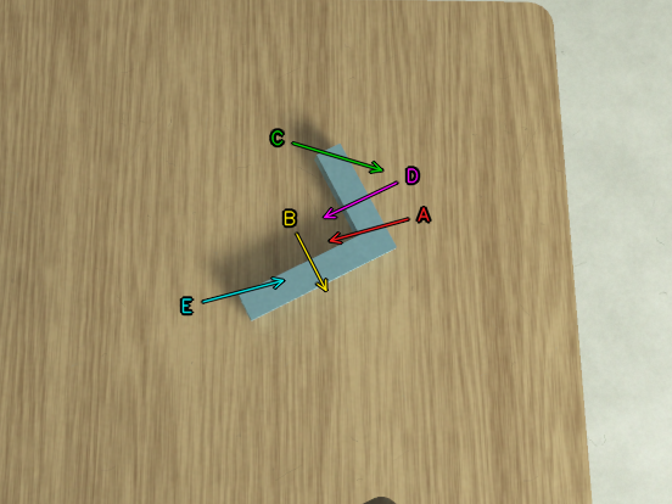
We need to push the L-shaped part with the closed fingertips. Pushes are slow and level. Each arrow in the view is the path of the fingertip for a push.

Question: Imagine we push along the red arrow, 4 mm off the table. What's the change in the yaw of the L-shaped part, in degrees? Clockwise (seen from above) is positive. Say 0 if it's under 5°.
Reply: 0

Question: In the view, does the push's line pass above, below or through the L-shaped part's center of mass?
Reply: Through it

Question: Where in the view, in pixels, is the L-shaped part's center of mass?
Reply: (328, 242)

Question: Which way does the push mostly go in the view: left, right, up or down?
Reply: left

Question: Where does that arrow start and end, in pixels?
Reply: From (408, 219) to (330, 240)
